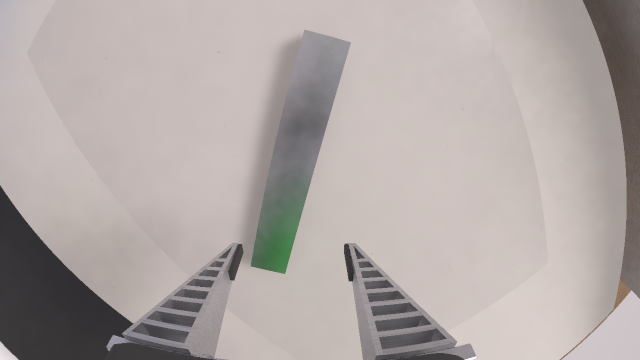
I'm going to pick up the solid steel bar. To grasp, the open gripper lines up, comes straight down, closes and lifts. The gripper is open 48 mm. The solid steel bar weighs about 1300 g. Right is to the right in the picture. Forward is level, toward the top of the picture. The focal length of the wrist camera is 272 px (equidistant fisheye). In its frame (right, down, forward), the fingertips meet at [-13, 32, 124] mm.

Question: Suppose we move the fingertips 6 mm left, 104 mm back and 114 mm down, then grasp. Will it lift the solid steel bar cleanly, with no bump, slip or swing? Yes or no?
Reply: No

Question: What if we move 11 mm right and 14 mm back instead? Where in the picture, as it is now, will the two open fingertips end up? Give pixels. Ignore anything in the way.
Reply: [268, 270] and [364, 269]

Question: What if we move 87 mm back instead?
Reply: [265, 347] and [336, 347]

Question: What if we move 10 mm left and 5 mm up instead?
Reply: [220, 253] and [322, 255]

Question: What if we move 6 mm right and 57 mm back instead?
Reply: [269, 322] and [349, 321]
